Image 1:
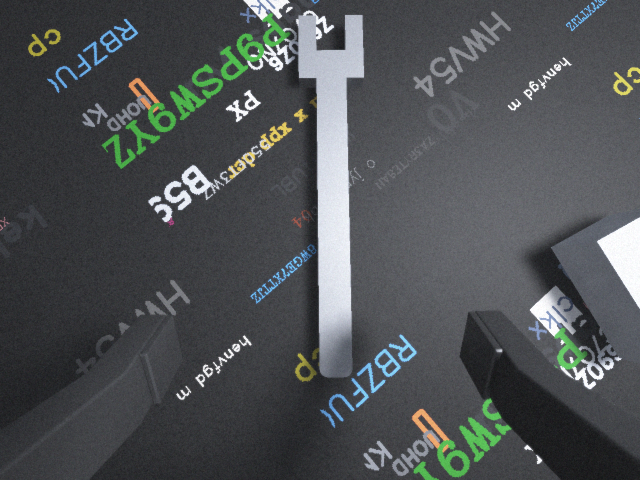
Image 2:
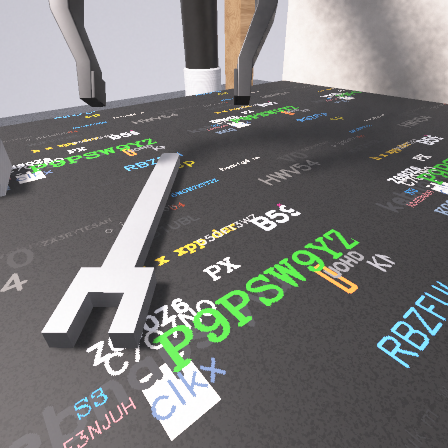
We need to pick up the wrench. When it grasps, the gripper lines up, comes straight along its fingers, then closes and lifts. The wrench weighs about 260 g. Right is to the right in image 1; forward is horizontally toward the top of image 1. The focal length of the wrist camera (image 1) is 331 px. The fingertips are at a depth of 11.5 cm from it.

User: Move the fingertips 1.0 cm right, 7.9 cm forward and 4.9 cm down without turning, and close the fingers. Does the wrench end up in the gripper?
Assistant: Yes
